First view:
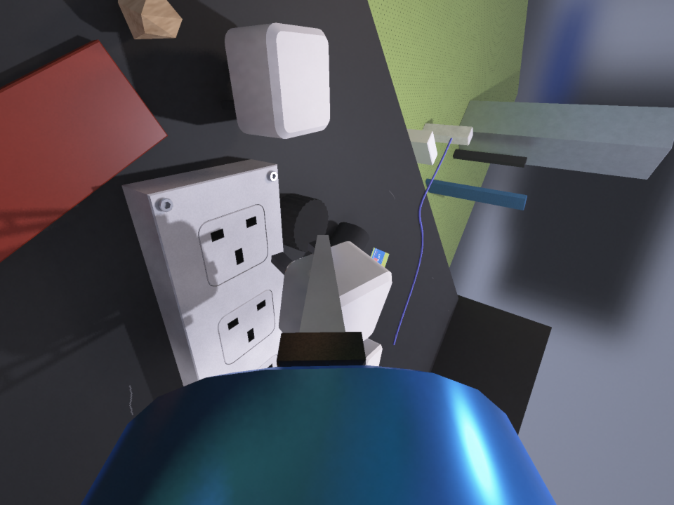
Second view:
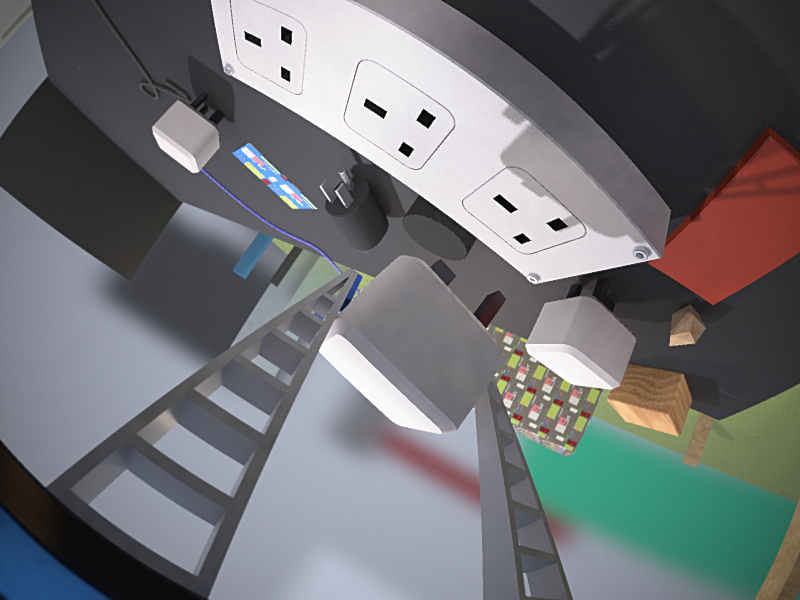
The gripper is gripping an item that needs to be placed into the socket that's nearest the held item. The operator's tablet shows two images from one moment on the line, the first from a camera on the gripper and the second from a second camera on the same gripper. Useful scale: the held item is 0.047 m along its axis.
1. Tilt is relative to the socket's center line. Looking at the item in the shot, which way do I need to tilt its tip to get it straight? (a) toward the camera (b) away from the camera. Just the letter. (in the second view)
a
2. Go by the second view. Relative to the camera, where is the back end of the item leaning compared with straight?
Toward the camera
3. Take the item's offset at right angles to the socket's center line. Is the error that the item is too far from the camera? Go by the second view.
Yes
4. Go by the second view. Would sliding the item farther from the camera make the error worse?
Yes
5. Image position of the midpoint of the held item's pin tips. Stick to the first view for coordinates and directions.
(293,264)
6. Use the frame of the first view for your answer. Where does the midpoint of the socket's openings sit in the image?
(237,244)
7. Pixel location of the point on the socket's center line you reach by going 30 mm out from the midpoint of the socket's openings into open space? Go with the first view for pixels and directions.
(277,260)
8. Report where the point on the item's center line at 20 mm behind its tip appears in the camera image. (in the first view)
(317,287)
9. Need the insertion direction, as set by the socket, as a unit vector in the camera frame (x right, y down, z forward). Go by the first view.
[-0.82, -0.28, 0.50]
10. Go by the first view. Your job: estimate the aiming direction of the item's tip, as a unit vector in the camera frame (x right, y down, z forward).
[-0.66, -0.54, 0.52]
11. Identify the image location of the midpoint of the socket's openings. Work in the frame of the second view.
(520,216)
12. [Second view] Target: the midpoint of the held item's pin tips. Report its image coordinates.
(460,284)
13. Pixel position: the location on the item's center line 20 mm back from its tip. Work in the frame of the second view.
(427,323)
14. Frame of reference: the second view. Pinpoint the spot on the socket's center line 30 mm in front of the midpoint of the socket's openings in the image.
(486,283)
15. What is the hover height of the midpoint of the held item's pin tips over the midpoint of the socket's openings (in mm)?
32.7 mm
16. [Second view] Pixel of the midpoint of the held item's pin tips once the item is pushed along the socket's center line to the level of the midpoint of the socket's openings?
(499,214)
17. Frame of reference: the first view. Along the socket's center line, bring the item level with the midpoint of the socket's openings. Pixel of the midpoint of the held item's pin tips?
(250,247)
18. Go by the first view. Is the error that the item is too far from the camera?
Yes
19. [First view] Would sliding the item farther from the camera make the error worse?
Yes
